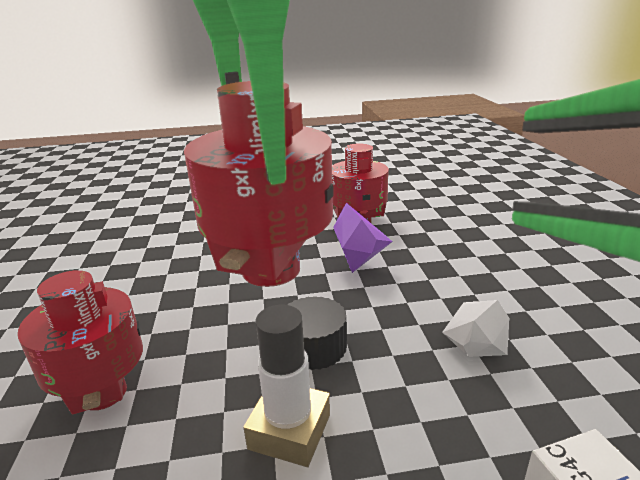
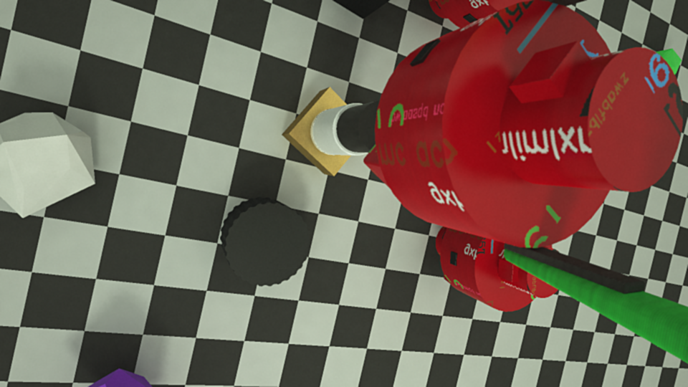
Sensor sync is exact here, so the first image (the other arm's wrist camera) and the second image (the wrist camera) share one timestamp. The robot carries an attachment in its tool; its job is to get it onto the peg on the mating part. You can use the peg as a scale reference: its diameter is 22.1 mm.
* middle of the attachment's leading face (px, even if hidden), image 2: (411, 137)
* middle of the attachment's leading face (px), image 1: (271, 270)
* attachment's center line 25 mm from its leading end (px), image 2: (452, 134)
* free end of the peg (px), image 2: (381, 126)
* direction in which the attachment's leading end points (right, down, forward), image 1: [0.03, 0.88, 0.48]
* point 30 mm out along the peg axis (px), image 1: (273, 264)
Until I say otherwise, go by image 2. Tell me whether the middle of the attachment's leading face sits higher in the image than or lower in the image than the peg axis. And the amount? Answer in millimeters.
5.0 mm lower
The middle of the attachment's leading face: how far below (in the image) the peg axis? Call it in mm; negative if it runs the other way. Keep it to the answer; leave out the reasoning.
5.0
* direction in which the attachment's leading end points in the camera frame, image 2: [-0.37, -0.09, 0.92]
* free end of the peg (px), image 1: (278, 318)
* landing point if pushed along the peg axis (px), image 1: (275, 312)
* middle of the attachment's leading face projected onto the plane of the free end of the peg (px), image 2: (381, 138)
